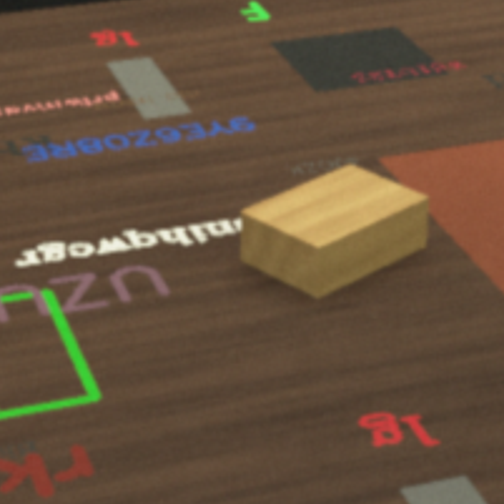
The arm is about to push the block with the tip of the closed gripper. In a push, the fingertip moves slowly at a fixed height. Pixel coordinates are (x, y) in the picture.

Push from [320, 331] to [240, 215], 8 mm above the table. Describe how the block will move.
It slides, and turns clockwise by about 25° (seen from above).
